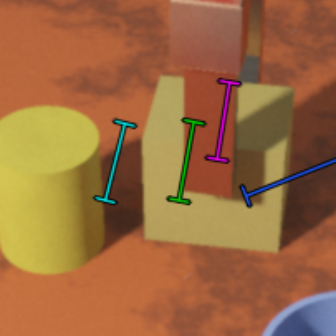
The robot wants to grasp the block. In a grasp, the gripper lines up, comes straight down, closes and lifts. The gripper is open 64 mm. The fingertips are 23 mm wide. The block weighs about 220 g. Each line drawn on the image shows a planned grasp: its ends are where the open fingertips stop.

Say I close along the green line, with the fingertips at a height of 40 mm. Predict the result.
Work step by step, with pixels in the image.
Open fingertips: [178, 200] and [193, 121]
Way in: a finger hits the block at [172, 81].
Answer: A finger hits the block on the way in.
